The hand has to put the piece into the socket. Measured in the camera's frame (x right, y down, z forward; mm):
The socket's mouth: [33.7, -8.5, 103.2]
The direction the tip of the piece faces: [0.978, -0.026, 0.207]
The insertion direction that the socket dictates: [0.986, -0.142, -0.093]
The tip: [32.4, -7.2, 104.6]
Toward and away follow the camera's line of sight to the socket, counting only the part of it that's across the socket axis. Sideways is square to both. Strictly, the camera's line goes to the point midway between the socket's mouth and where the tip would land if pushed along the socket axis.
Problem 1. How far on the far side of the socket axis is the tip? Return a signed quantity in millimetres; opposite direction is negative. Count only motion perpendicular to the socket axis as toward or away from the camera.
1
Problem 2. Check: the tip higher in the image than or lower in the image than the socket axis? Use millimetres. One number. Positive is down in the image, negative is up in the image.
1
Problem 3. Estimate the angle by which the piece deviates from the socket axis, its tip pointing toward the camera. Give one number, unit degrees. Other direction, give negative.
-17
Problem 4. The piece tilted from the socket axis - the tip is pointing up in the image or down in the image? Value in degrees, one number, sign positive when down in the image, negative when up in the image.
7
